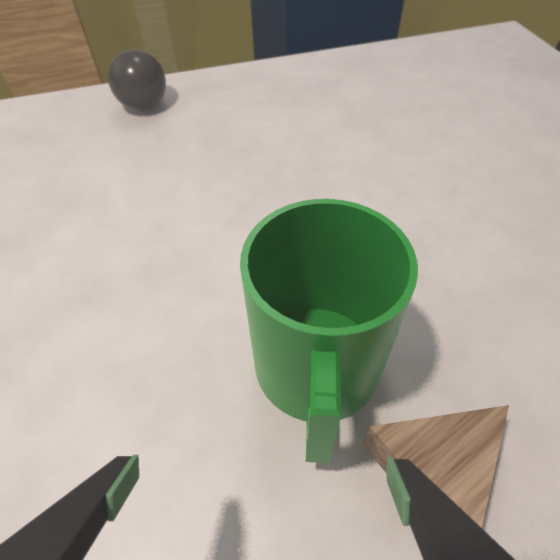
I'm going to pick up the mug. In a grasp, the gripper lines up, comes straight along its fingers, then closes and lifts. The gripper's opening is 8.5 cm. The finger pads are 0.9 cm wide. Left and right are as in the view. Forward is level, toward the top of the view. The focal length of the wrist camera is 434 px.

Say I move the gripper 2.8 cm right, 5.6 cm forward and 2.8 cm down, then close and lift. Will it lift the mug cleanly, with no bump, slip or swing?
Yes.

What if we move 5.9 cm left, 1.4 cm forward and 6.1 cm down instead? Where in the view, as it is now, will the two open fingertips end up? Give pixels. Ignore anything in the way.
[57, 470] and [234, 472]

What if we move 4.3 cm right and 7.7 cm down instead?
[270, 506] and [446, 508]

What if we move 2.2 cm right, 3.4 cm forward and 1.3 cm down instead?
[216, 386] and [422, 388]

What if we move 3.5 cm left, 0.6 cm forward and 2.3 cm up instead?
[12, 426] and [282, 428]
